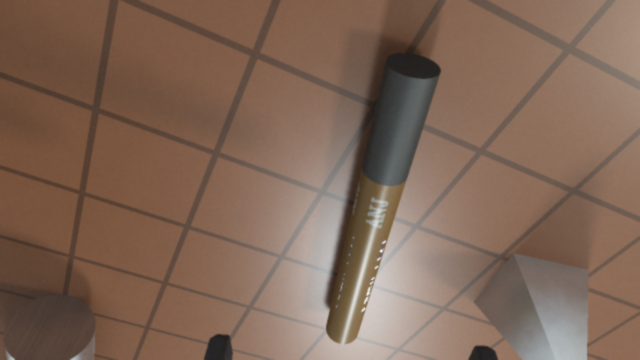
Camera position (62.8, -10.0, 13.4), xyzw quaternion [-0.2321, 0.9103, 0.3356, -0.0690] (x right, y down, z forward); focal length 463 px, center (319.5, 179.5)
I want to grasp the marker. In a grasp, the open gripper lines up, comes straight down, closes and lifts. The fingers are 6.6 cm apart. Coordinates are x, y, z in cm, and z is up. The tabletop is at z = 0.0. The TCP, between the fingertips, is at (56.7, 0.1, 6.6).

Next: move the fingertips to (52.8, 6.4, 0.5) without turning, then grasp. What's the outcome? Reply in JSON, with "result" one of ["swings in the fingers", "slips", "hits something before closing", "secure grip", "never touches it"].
{"result": "secure grip"}
